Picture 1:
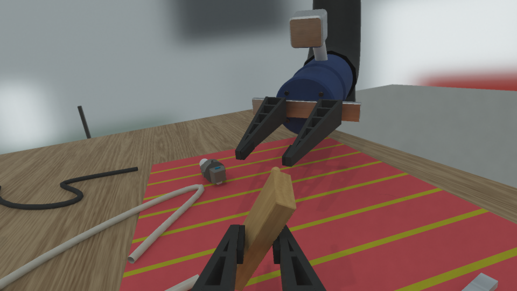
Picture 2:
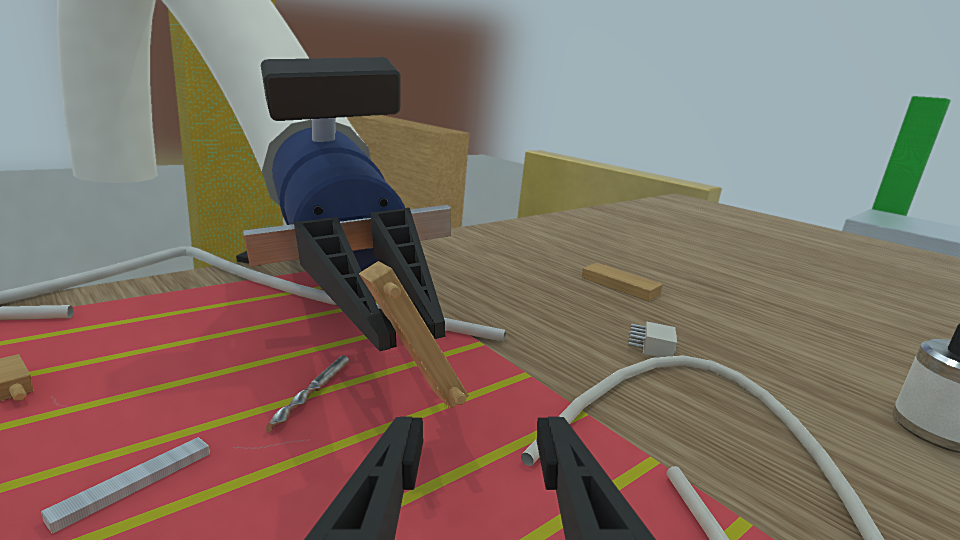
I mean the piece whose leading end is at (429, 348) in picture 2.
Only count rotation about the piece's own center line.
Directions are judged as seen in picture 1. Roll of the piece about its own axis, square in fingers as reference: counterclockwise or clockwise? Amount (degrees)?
clockwise, 23 deg

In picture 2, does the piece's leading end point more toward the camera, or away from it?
toward
